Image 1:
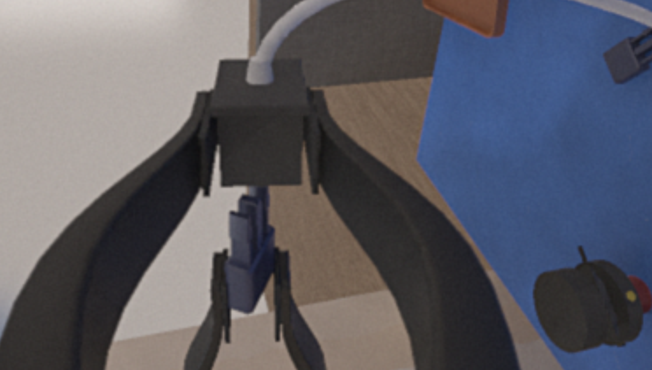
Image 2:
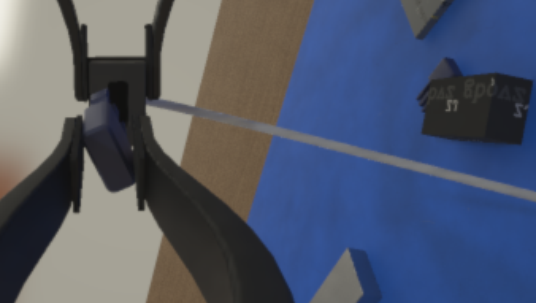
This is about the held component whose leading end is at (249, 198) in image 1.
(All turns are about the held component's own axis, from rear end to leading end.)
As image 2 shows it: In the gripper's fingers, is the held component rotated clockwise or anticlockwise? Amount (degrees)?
23.6° anticlockwise
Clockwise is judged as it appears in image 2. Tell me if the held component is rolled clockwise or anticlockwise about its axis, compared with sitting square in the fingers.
anticlockwise
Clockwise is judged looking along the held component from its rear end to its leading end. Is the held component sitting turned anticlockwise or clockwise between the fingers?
anticlockwise
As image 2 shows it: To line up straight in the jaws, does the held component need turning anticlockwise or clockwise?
clockwise
